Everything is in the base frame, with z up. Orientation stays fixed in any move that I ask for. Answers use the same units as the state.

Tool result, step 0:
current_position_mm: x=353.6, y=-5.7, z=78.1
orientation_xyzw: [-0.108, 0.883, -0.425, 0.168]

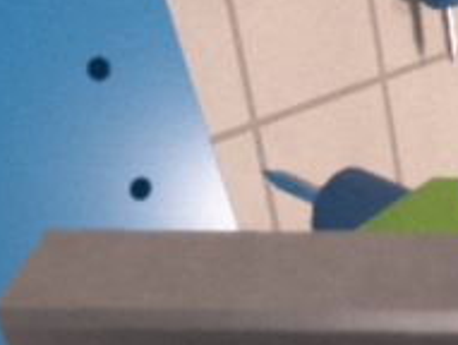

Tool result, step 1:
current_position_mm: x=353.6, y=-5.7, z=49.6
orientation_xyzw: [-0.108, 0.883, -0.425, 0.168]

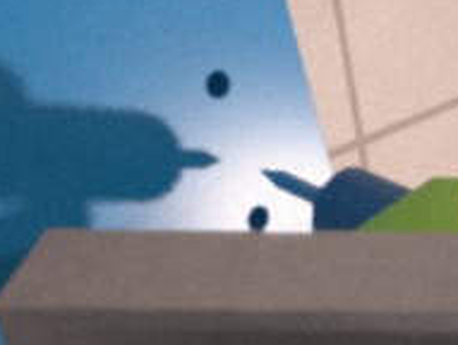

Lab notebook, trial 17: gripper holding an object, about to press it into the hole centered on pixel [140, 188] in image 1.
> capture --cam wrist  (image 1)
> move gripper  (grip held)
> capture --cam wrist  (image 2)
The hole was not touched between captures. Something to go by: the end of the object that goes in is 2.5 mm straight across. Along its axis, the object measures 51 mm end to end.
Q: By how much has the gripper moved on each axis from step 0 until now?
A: x=0.0, y=0.0, z=-28.5
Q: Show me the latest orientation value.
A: [-0.108, 0.883, -0.425, 0.168]
